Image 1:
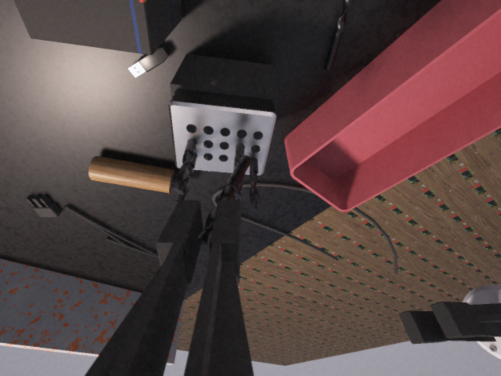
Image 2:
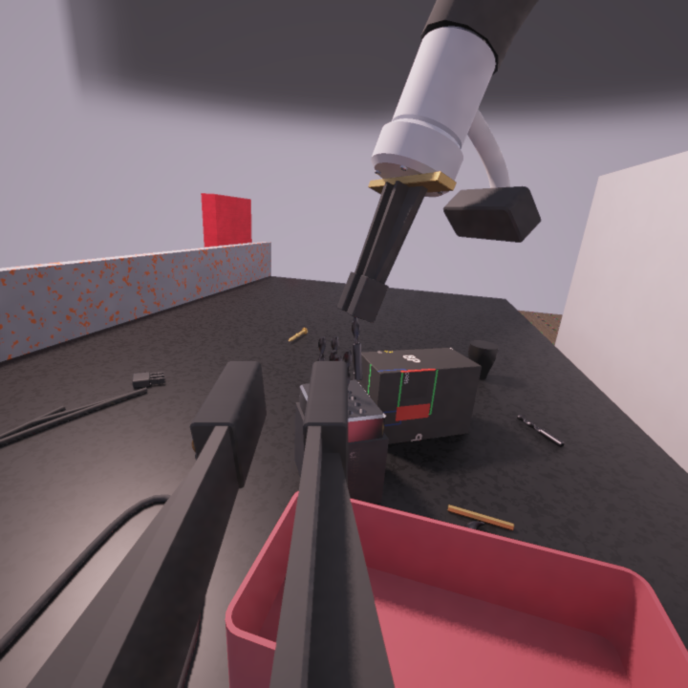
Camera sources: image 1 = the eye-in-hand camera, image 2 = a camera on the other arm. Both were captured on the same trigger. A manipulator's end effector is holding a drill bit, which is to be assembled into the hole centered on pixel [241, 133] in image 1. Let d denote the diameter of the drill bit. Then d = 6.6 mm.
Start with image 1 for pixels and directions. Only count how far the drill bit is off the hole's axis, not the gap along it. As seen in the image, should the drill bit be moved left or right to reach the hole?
Left
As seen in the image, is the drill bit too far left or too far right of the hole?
Too far right
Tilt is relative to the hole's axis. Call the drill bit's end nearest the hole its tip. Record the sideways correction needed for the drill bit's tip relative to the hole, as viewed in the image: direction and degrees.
Left, 18°
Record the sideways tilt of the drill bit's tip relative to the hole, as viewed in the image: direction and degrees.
Right, 18°
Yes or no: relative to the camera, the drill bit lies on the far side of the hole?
Yes
